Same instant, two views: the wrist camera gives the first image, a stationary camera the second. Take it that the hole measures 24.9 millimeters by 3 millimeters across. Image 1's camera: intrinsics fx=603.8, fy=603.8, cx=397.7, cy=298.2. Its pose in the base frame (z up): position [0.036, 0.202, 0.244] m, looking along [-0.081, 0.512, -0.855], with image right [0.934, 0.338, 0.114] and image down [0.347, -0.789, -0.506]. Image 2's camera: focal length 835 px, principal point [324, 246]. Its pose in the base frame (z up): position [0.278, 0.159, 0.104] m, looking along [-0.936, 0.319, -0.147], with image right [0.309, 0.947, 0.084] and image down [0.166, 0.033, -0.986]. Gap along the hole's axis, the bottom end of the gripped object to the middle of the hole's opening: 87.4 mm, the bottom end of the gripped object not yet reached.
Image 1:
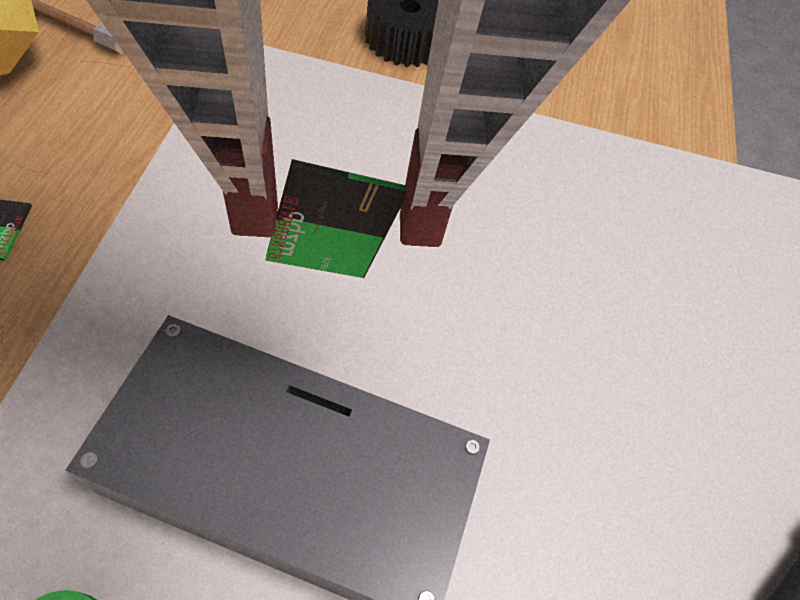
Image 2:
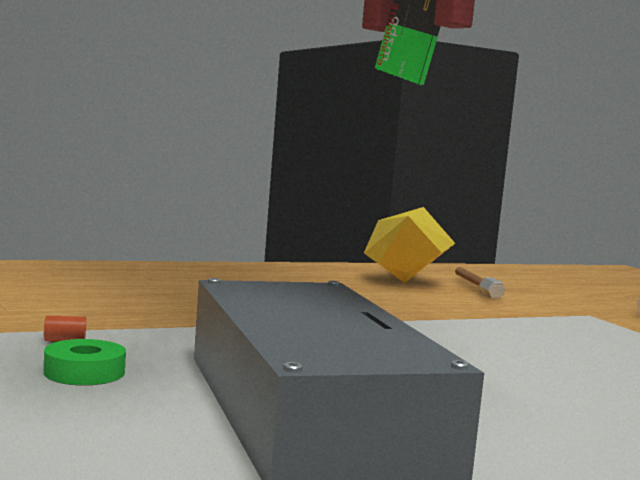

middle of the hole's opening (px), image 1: [319, 400]
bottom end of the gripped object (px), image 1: [316, 266]
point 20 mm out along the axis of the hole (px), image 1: [319, 379]
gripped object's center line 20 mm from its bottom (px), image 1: [336, 214]
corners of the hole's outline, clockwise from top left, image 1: [289, 384], [352, 409], [349, 416], [285, 392]
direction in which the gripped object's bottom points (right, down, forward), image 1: [-0.33, 0.52, 0.79]
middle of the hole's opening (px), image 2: [375, 320]
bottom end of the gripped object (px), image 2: [398, 76]
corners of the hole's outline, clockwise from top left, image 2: [359, 311], [367, 311], [392, 328], [384, 328]
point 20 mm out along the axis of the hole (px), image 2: [380, 266]
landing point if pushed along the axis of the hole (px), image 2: [375, 319]
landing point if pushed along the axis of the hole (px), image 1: [316, 399]
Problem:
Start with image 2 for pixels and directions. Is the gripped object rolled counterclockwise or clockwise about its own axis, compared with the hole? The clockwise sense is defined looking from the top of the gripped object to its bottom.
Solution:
counterclockwise
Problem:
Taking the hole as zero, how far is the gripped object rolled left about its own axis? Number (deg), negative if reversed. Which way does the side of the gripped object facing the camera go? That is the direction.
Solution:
-21
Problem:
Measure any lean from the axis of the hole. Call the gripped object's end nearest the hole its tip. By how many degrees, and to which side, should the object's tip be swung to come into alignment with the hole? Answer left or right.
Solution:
11 degrees, right
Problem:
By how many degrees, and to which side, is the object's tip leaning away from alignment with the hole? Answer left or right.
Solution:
11 degrees, left
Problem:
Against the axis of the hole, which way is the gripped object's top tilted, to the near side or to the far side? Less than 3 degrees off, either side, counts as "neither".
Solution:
near side
